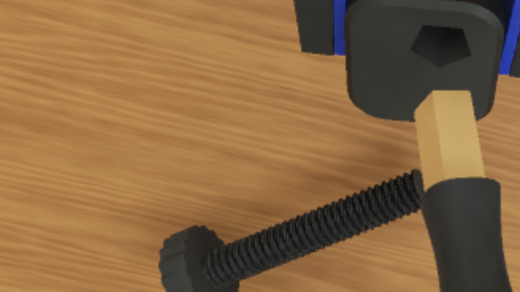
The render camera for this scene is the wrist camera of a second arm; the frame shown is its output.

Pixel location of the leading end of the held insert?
(445, 104)
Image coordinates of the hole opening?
(441, 45)
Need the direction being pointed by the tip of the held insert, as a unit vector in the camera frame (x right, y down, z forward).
[-0.14, -0.85, 0.51]
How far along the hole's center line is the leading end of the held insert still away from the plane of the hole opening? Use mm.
12.8 mm
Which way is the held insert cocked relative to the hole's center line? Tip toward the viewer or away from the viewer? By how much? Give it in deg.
toward, 7°
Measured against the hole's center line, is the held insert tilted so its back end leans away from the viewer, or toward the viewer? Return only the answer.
away
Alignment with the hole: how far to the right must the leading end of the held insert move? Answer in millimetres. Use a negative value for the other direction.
-1.8
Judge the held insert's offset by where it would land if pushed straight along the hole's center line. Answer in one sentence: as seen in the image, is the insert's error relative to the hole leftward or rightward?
Its error is rightward.
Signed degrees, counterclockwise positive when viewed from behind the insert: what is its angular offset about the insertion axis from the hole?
-8
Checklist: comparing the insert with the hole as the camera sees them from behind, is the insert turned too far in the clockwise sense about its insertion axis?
Yes
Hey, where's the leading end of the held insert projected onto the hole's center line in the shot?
(435, 99)
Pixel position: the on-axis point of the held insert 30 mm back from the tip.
(470, 264)
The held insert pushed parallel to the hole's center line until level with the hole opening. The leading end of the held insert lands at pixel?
(450, 51)
